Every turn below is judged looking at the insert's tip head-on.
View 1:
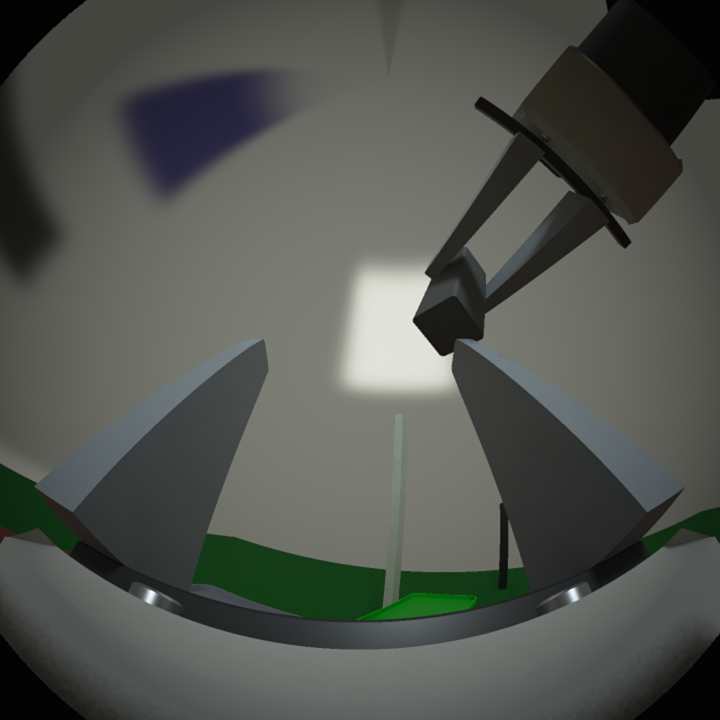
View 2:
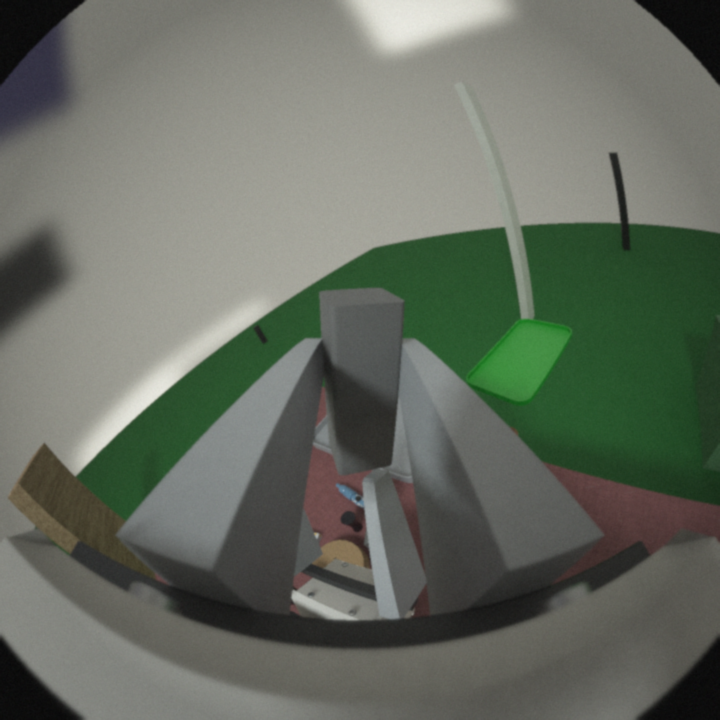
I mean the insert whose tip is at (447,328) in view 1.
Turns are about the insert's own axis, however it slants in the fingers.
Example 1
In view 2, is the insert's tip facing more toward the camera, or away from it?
Away
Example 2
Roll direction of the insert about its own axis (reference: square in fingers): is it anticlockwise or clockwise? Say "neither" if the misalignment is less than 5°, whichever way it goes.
Clockwise
